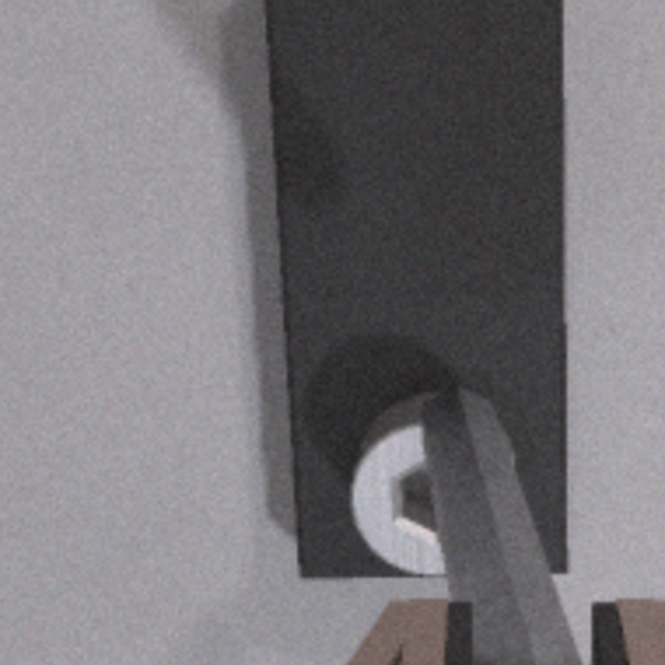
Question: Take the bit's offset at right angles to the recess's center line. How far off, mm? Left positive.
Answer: -2.1 mm

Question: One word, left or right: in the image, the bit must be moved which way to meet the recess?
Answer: left

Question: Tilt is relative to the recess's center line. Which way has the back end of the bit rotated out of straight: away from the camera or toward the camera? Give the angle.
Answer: Toward the camera, 2°

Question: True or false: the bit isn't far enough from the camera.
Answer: True

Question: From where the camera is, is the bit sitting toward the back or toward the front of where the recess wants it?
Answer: front

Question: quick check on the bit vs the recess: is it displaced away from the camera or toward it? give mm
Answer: toward the camera, 18.0 mm

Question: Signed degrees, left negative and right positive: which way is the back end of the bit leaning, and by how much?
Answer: +5°
